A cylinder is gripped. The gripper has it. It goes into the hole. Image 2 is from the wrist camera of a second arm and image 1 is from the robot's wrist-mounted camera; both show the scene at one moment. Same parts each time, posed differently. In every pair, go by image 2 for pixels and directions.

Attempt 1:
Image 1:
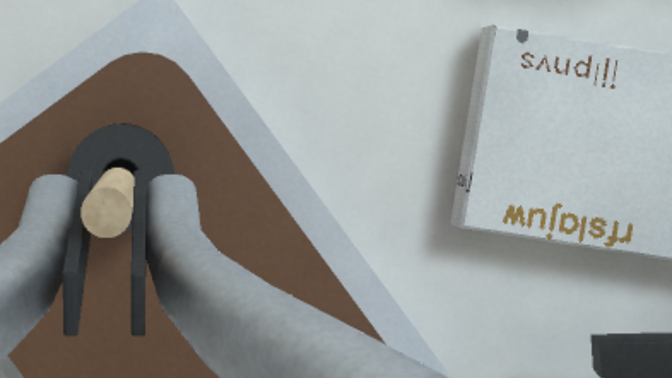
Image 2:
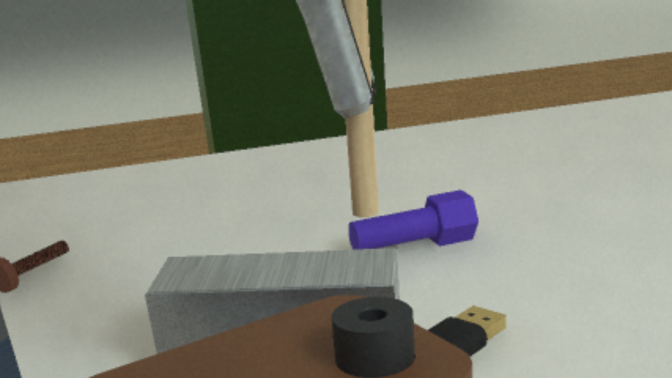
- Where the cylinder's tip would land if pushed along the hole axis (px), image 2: (372, 314)
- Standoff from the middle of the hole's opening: 22.2 mm

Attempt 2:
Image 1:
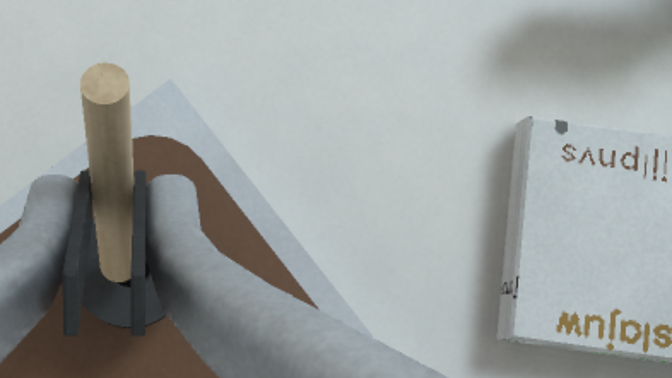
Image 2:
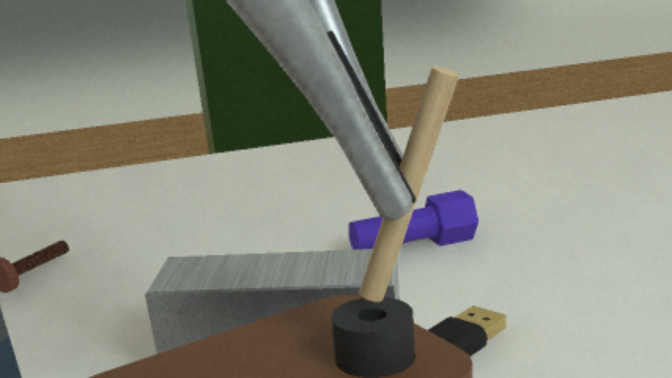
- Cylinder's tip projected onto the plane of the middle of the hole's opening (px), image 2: (372, 311)
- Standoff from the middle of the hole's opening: 3.7 mm
